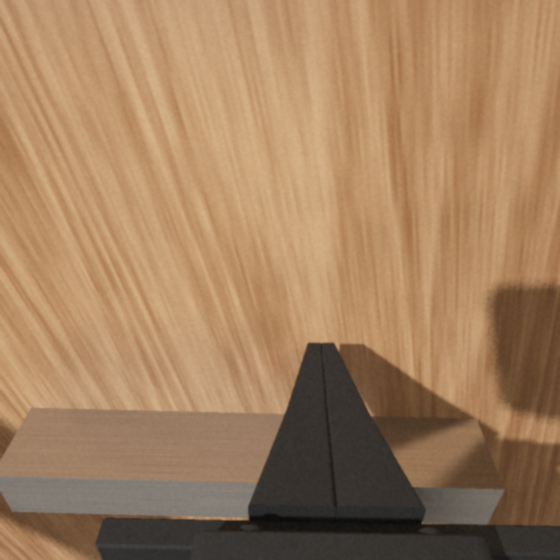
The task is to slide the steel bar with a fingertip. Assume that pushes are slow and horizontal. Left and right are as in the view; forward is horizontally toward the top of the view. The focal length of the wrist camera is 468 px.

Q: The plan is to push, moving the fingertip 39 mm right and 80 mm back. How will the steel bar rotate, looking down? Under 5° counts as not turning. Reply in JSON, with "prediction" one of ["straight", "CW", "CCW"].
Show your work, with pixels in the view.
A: The push goes from (320, 351) to (405, 497).
In the view, it goes mostly down.
The center of mass is at (250, 463).
The push's line passes right of the center of mass.
Pushing down, right of the center of mass, turns it clockwise.
Answer: {"prediction": "CW"}

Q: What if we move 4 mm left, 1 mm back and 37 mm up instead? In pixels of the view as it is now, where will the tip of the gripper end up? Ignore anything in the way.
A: (309, 457)

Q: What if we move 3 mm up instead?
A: (320, 358)

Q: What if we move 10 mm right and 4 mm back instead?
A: (352, 363)
